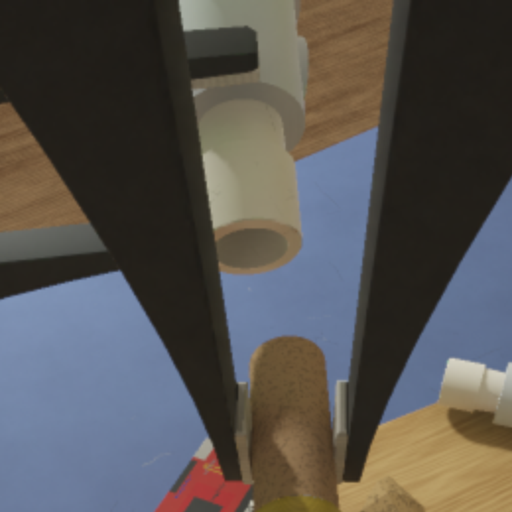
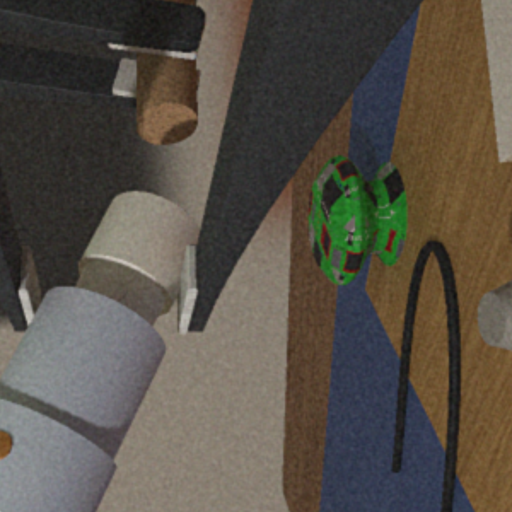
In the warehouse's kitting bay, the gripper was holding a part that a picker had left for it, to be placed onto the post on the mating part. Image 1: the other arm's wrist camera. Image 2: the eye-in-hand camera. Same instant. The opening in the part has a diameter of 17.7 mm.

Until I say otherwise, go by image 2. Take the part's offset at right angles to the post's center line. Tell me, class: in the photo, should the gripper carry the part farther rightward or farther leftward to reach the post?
It should carry it farther rightward.
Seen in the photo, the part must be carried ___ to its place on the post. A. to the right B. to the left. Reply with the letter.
A
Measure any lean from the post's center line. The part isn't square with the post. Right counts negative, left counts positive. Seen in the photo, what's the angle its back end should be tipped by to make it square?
-24°
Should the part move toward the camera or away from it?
away
